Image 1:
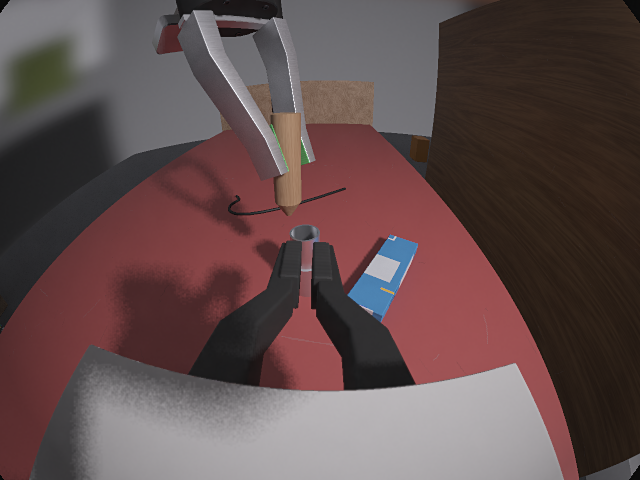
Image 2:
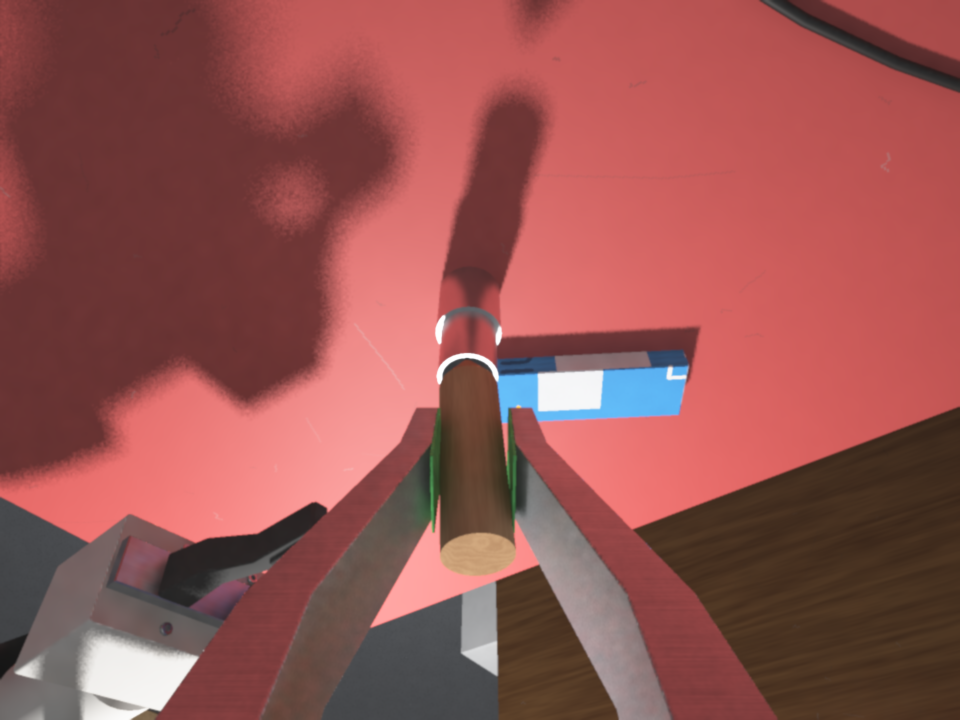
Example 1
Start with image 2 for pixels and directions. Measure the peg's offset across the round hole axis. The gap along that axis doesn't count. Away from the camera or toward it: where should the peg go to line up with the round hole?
Away from it

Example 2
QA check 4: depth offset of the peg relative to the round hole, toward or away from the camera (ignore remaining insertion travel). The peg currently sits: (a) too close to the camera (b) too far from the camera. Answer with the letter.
a

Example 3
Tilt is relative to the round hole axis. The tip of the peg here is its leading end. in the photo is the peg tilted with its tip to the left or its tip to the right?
left

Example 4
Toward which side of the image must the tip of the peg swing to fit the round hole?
Right

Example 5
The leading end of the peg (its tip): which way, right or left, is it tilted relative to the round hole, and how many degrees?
Left, 3°
